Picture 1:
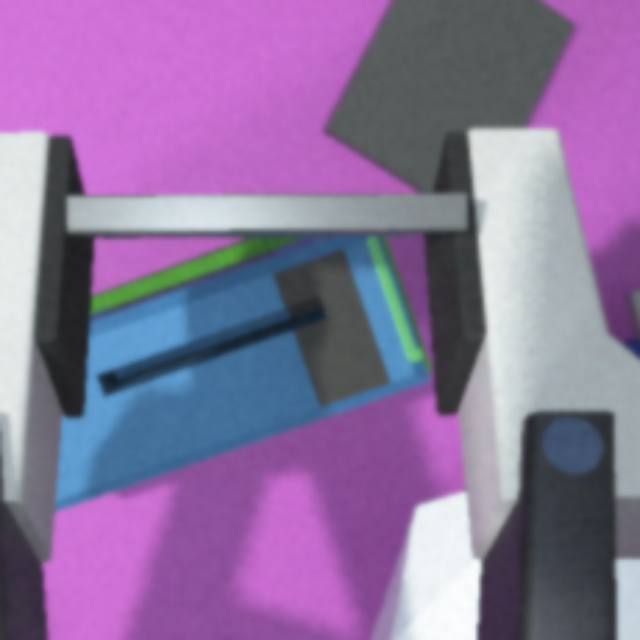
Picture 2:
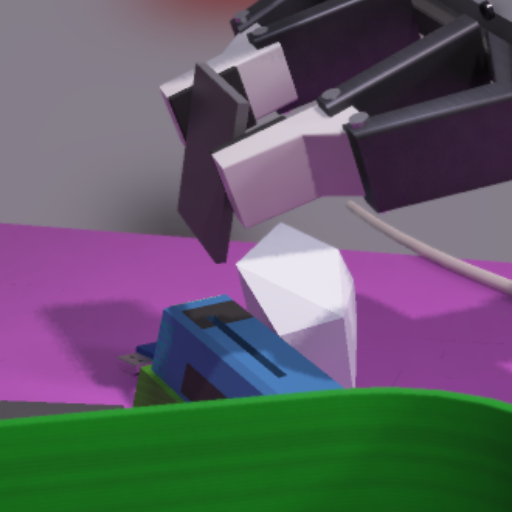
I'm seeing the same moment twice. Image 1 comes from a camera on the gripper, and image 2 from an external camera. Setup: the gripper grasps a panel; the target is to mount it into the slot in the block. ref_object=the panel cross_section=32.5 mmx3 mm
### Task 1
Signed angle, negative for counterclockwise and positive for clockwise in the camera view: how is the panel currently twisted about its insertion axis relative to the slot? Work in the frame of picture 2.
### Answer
19°
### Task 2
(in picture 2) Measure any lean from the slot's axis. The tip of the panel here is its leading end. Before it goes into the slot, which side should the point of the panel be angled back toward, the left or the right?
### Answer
It should be angled back toward the left.
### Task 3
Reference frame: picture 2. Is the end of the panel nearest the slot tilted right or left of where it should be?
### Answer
right
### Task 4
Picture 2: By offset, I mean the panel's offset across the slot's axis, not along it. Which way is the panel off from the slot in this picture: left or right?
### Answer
left
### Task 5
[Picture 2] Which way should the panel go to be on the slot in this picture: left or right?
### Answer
right
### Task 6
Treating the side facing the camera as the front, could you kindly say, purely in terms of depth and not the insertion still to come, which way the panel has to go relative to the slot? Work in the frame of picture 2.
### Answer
Toward the back
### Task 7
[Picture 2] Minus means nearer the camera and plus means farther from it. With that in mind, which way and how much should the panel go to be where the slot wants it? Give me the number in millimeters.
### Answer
+2.7 mm
